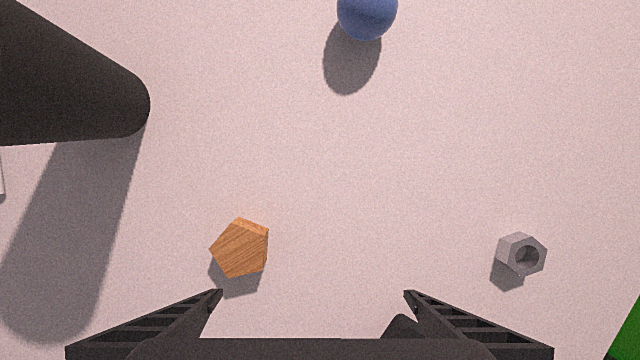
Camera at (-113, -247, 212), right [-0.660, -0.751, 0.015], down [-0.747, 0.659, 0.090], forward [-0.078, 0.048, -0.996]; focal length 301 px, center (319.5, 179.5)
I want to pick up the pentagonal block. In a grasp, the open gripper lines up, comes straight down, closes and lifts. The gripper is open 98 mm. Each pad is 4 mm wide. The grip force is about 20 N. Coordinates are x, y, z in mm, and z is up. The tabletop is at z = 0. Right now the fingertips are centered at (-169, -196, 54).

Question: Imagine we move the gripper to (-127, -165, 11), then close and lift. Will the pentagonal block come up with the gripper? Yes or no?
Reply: Yes
